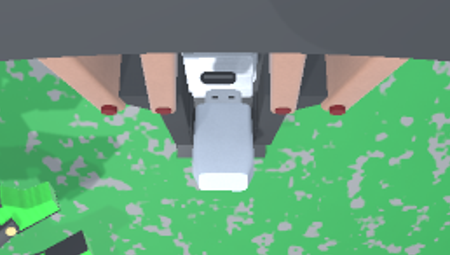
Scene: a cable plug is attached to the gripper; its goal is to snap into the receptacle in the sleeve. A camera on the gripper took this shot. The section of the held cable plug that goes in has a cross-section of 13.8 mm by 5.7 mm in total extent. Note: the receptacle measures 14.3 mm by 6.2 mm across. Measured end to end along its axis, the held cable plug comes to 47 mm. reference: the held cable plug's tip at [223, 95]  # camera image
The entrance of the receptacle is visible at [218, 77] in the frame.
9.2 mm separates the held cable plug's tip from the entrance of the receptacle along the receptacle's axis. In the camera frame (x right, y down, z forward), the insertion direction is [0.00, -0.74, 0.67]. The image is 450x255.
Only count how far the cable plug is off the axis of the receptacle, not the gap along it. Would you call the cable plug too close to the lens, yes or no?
No
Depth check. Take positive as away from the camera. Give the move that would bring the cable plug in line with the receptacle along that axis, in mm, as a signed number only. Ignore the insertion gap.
-1.7
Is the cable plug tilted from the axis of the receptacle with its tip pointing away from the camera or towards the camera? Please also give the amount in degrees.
0°
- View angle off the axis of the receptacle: 34°
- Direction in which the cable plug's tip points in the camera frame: [0.00, -0.74, 0.68]
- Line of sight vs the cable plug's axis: 36°
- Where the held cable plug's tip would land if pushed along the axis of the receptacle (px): [223, 81]
